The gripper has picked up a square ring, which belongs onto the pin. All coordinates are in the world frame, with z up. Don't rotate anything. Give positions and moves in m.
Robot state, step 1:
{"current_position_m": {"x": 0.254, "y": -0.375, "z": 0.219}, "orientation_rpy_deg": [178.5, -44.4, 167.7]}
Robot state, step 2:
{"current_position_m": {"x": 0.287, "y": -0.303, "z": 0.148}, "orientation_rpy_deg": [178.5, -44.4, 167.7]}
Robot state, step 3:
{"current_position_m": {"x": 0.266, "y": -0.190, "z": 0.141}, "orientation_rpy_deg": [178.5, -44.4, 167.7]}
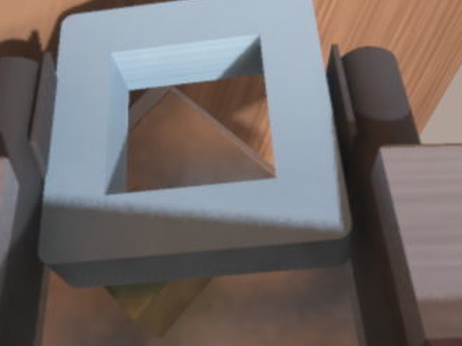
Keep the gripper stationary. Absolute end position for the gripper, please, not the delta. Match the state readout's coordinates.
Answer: {"x": 0.266, "y": -0.190, "z": 0.141}

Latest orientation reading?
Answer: [178.5, -44.4, 167.7]

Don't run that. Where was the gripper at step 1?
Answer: {"x": 0.254, "y": -0.375, "z": 0.219}

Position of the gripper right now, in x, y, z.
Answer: {"x": 0.266, "y": -0.190, "z": 0.141}
